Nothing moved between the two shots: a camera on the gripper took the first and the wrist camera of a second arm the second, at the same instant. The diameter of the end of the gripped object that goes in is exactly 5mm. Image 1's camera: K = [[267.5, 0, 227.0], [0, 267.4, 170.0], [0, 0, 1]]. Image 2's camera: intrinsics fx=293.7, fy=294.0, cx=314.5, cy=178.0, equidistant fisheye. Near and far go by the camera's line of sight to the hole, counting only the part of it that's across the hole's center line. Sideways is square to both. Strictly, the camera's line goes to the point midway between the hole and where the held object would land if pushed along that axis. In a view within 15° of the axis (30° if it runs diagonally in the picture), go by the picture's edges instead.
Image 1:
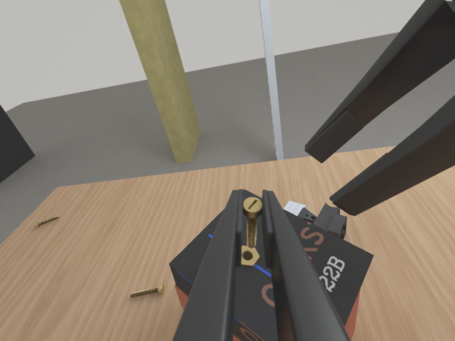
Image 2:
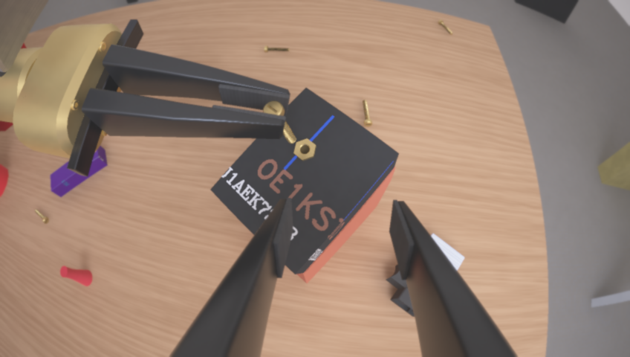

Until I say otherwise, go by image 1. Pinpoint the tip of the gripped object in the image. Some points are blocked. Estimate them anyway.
x=251, y=244
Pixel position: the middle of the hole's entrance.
x=247, y=255
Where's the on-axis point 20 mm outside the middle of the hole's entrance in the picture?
x=248, y=235
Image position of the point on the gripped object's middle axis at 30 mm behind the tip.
x=252, y=210
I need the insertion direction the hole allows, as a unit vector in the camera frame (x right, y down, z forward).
[0.03, 0.75, 0.66]
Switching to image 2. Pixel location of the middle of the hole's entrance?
x=304, y=149
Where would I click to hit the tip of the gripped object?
x=291, y=139
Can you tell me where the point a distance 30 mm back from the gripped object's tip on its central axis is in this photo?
x=275, y=113
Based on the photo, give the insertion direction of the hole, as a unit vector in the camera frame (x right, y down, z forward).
[0.14, 0.28, 0.95]
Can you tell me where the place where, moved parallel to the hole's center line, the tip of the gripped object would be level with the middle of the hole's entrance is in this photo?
x=298, y=151
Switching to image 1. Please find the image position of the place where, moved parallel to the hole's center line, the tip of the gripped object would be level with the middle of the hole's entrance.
x=250, y=261
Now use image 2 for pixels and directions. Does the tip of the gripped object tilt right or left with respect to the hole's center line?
Right
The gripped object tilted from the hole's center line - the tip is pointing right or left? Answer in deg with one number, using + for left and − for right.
-2
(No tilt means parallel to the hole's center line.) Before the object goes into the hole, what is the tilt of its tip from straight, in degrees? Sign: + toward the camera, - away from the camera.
+2°
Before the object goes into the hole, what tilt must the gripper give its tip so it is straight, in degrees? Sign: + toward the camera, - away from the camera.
-2°
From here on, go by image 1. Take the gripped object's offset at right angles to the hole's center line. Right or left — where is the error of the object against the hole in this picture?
Right
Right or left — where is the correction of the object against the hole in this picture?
Left
